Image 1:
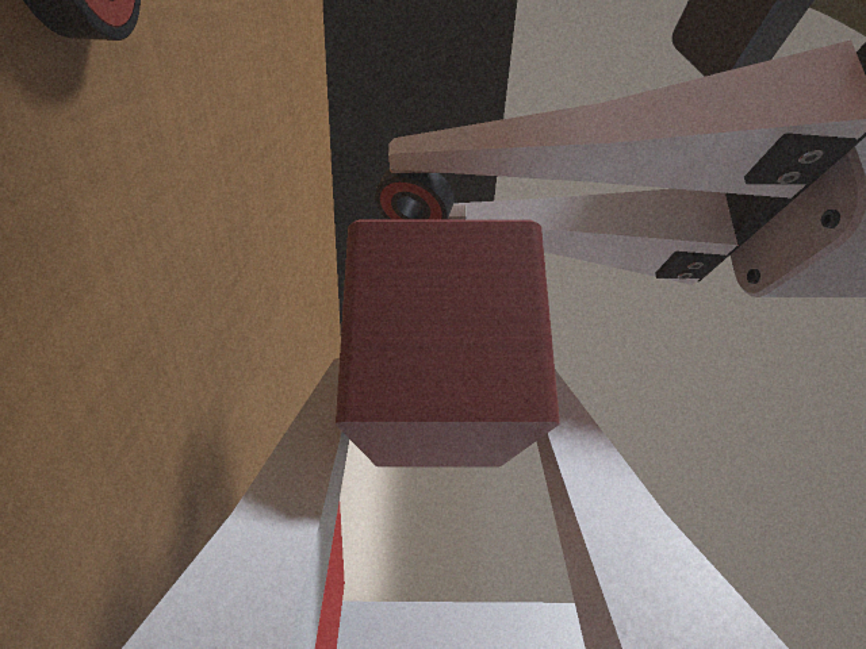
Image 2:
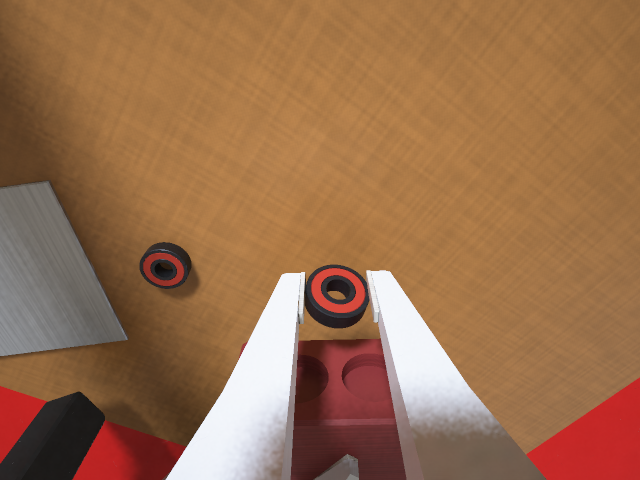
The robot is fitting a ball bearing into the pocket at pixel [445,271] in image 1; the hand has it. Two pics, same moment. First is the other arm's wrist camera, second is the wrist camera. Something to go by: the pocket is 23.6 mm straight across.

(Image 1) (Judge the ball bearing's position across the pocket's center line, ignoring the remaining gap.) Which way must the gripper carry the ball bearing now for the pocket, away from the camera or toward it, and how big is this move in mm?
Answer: Toward the camera, 15 mm.
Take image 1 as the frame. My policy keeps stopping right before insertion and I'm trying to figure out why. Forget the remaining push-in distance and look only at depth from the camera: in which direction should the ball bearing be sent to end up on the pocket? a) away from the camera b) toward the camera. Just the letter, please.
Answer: b
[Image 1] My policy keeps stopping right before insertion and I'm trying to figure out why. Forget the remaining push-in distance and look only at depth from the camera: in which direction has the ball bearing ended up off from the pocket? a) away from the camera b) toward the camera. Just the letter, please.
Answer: a
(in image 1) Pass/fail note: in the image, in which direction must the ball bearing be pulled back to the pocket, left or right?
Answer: Right
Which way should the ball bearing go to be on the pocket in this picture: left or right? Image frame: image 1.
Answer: right
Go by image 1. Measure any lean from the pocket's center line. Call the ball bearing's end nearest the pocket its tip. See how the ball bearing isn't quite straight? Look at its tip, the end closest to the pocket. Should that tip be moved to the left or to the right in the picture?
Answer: Right
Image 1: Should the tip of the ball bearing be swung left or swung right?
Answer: It should be swung right.
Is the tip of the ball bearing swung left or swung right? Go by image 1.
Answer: It's swung left.
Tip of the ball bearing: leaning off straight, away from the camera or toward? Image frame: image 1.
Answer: Toward
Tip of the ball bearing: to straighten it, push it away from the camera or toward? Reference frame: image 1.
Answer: Away
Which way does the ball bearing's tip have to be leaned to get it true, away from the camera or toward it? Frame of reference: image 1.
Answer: Away
